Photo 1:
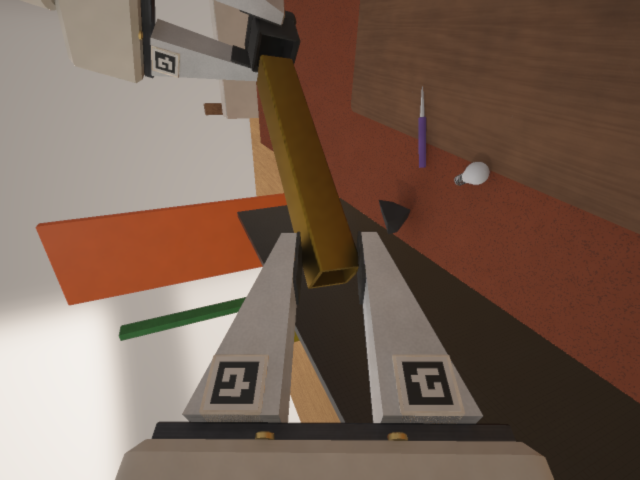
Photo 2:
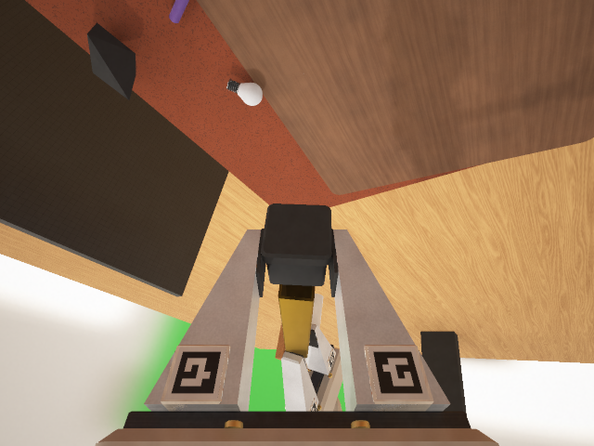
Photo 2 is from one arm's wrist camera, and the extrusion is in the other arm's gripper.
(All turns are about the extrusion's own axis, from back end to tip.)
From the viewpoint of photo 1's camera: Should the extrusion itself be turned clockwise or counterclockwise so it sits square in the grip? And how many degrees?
19° counterclockwise
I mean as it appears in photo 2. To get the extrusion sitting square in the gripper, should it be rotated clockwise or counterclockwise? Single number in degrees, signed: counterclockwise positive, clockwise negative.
-19
